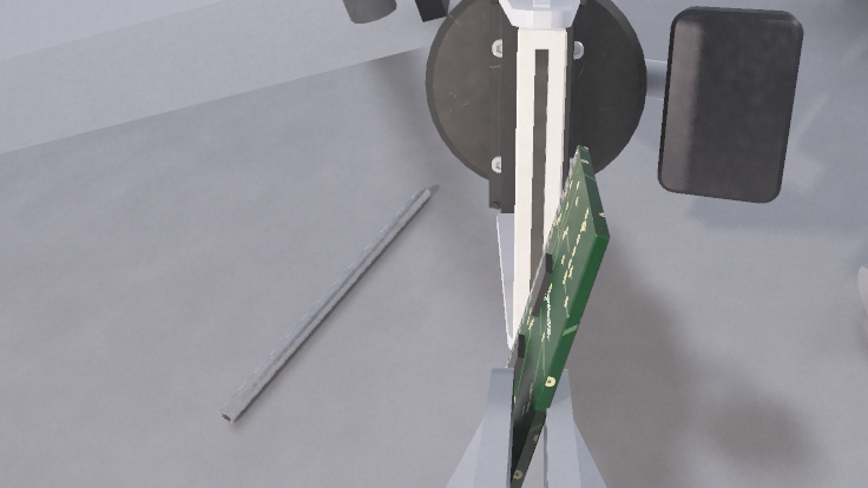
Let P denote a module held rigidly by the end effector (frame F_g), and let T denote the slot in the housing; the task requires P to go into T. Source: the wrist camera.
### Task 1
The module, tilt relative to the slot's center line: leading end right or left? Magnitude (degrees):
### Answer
0 degrees
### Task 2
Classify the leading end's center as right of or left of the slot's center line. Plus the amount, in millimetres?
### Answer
Left, 0.8 mm
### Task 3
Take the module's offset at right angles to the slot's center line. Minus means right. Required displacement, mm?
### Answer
-0.8 mm
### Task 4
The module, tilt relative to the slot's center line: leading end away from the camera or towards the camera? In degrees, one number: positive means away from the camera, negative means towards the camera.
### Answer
0
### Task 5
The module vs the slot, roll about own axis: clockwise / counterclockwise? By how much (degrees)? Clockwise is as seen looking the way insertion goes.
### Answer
Clockwise, 15 degrees
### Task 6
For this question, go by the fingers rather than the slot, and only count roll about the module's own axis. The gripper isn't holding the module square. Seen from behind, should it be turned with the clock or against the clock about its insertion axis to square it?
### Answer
It should be turned against the clock.
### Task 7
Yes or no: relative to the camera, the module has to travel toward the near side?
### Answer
Yes
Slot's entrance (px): [538, 206]
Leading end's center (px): [533, 296]
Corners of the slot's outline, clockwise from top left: [535, 49], [549, 49], [540, 343], [528, 343]
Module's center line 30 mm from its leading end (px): [531, 414]
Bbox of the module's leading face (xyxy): [487, 148, 586, 425]
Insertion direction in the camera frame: [-0.01, -0.29, 0.96]
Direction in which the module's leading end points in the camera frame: [0.00, -0.30, 0.95]
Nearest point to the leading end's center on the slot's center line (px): [538, 228]
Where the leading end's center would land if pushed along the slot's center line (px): [533, 269]
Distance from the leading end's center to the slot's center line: 12.1 mm
